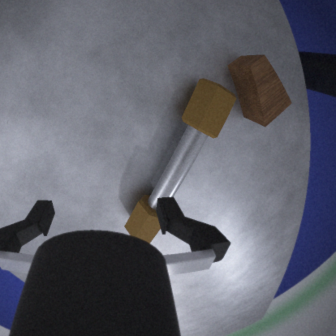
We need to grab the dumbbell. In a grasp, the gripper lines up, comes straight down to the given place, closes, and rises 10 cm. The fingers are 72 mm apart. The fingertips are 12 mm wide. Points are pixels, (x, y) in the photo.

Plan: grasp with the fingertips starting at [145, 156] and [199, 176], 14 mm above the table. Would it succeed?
Yes
